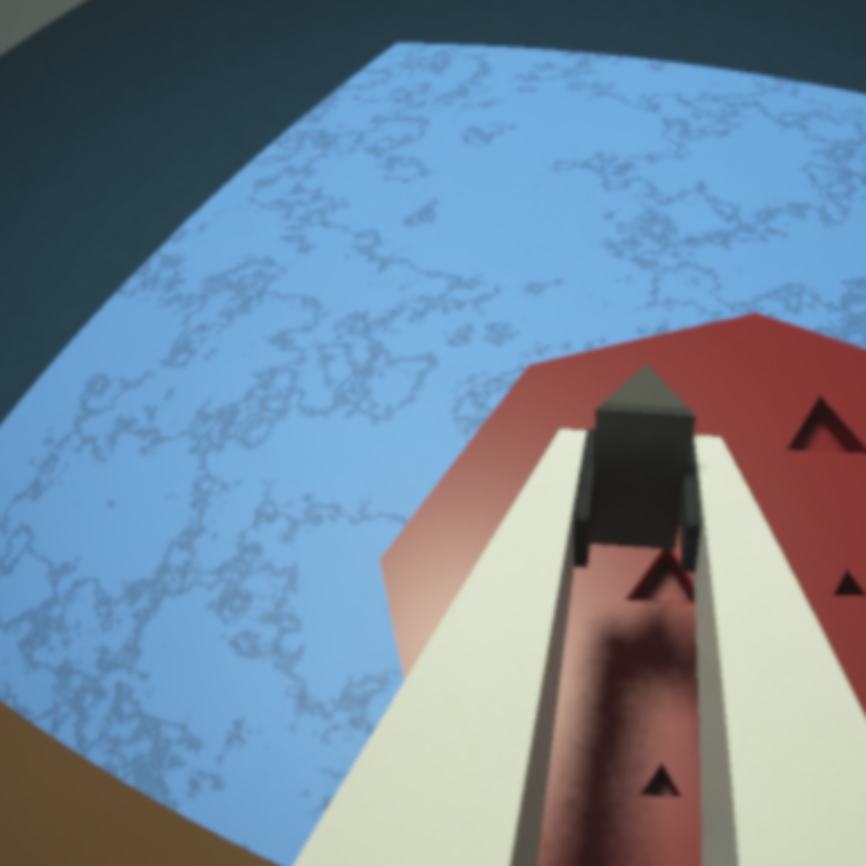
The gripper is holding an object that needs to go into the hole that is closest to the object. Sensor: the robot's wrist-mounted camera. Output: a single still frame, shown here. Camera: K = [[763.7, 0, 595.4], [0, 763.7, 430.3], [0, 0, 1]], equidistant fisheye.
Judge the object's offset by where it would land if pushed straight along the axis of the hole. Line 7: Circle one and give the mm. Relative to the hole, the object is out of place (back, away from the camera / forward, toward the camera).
Forward, toward the camera, 5.0 mm
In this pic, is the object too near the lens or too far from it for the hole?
Too near
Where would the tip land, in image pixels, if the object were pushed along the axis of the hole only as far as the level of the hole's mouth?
(628, 598)
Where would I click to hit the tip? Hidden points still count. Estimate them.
(632, 532)
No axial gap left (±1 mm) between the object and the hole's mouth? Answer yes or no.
no
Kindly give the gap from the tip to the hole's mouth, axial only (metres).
0.0254
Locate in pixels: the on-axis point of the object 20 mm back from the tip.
(641, 449)
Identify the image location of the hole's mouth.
(666, 581)
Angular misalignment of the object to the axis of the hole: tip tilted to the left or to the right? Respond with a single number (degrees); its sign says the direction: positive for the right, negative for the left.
-1
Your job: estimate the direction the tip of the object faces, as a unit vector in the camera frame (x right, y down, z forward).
[-0.04, 0.77, 0.63]
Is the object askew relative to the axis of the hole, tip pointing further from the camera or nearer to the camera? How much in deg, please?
10 deg nearer
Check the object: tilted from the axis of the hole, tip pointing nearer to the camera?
yes
